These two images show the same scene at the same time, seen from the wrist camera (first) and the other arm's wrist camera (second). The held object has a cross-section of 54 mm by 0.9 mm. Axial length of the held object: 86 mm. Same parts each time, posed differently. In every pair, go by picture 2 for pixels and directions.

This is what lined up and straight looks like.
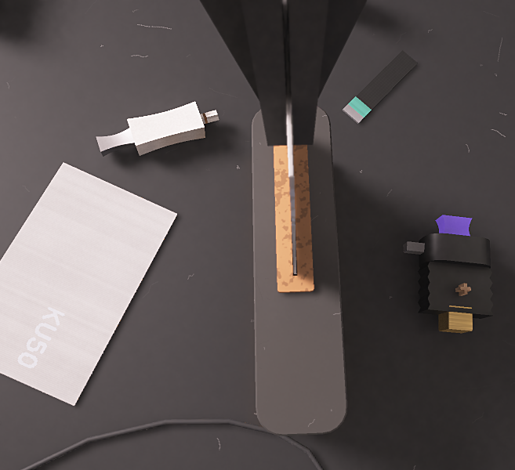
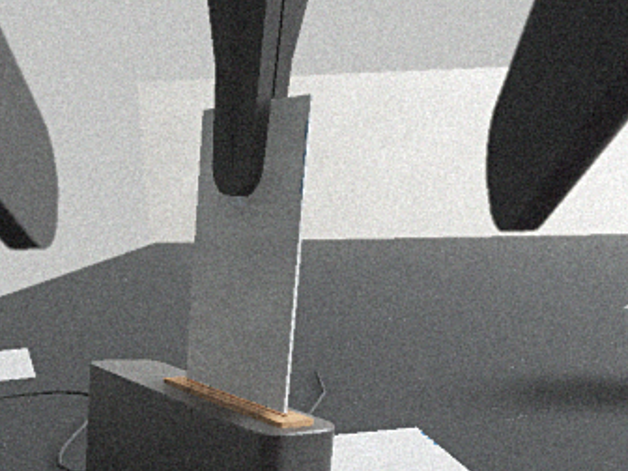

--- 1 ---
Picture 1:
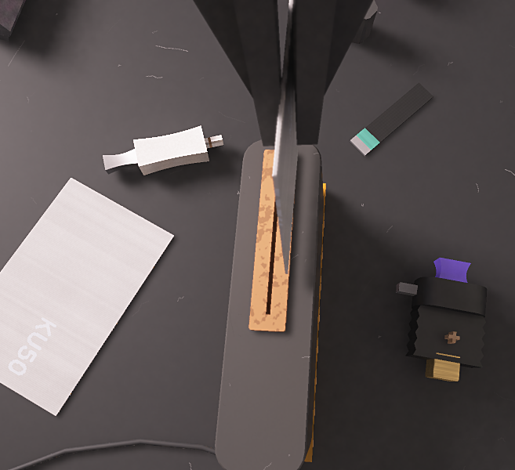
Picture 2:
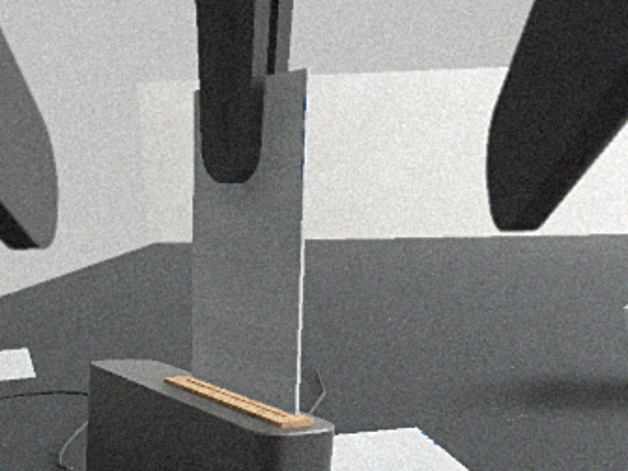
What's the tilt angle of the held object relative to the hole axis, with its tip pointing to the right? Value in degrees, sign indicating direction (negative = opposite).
3.1

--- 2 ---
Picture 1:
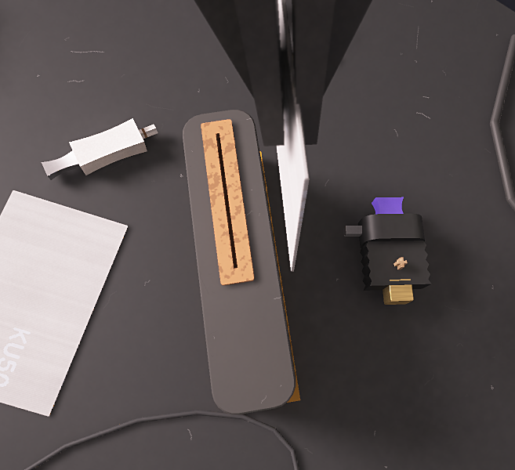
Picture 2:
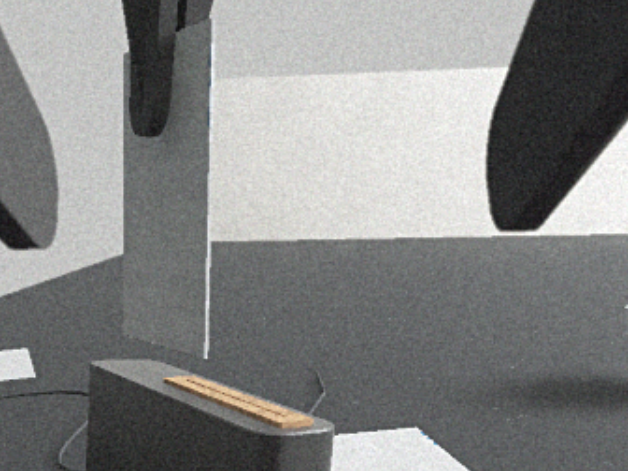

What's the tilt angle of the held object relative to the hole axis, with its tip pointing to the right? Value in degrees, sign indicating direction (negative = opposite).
2.5

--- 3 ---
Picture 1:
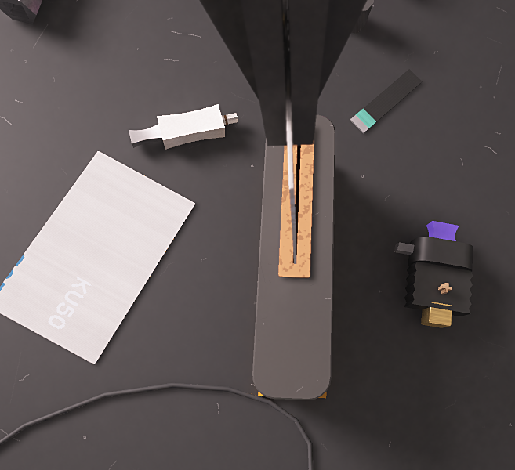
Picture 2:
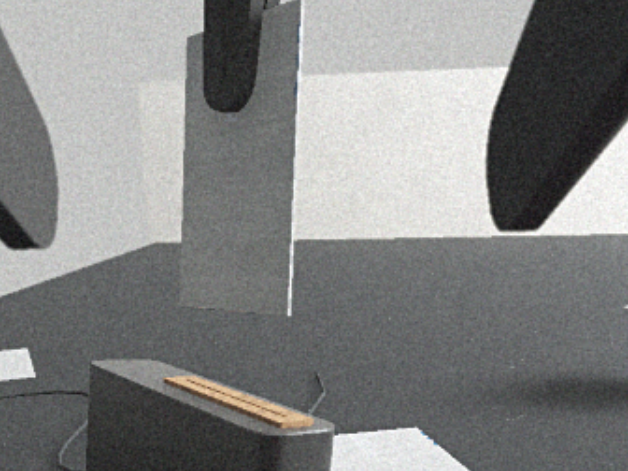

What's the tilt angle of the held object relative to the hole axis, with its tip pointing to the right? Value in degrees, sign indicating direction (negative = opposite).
2.1

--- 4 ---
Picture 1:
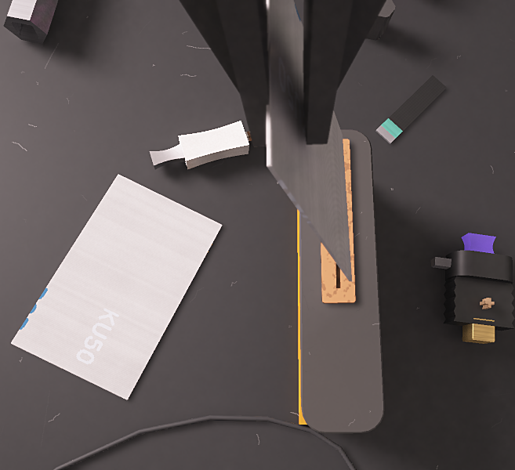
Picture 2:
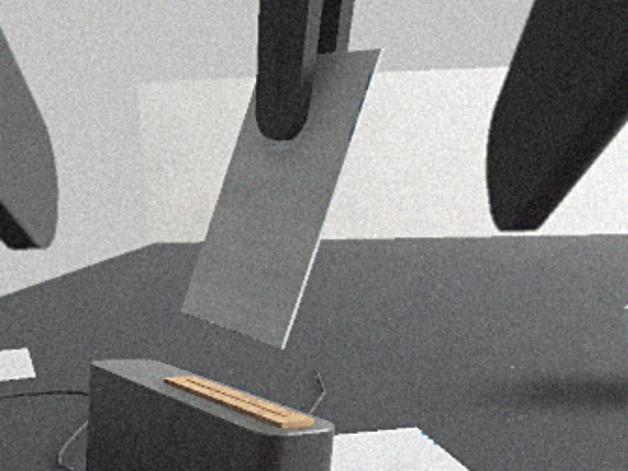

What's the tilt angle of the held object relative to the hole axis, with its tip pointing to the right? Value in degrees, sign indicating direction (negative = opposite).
-14.1

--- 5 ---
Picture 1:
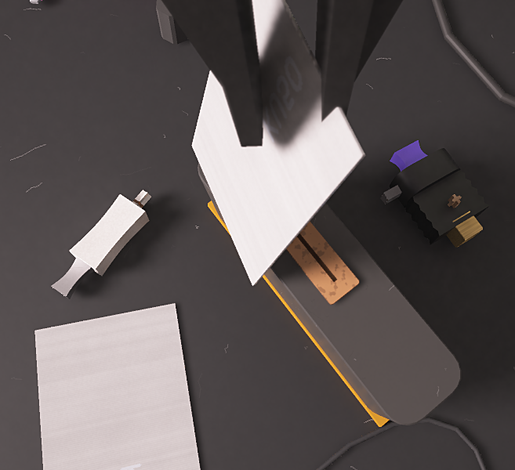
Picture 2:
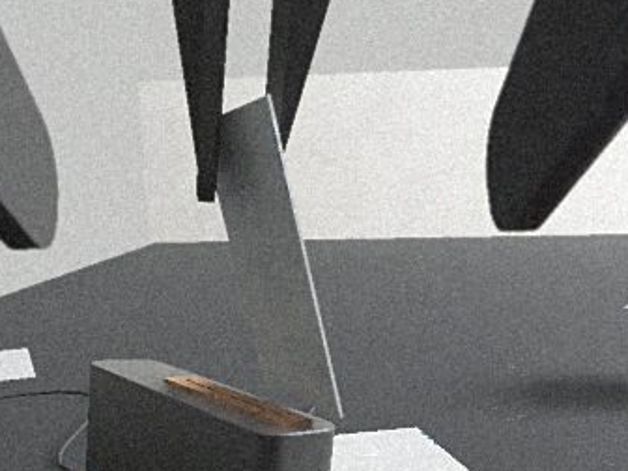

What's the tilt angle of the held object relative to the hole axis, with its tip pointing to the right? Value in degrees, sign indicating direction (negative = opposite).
18.0
